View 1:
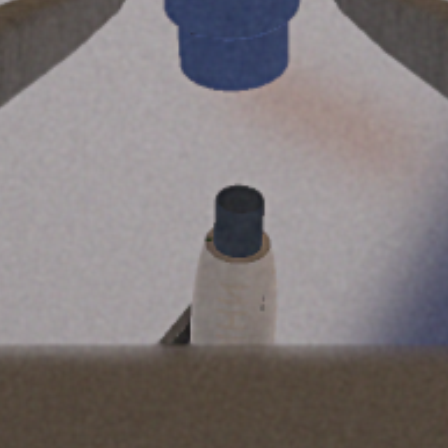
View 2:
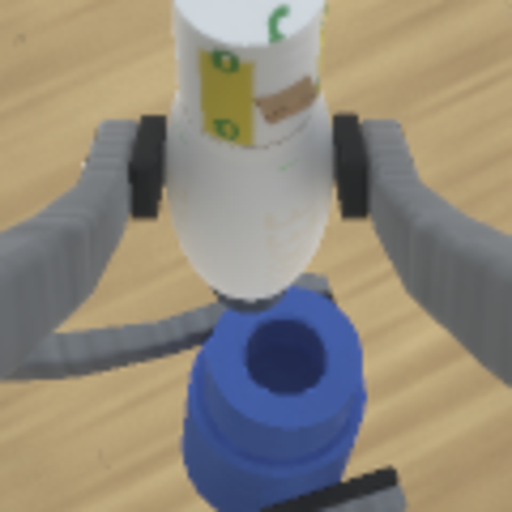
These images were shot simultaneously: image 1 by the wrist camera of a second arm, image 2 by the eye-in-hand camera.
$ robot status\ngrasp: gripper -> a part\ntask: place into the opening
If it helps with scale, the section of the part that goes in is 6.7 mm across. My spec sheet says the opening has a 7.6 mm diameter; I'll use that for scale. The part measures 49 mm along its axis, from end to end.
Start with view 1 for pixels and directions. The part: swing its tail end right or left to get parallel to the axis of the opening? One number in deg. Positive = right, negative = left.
4

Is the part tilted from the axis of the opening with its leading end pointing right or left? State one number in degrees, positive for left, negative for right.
-4

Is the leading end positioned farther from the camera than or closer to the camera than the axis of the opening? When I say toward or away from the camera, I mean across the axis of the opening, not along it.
Closer

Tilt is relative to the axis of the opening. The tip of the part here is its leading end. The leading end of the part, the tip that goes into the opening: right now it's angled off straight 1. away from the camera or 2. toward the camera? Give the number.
1
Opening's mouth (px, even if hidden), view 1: (234,59)
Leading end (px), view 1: (240,198)
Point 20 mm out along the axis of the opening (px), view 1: (238,180)
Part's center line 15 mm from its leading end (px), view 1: (235,290)
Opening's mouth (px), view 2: (286,355)
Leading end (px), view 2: (249,276)
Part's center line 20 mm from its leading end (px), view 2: (249,180)
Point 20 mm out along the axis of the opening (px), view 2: (309,257)
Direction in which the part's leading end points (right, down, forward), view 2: [0.00, 0.42, 0.91]
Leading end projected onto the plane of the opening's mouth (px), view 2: (234,367)
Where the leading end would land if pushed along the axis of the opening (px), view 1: (235,81)
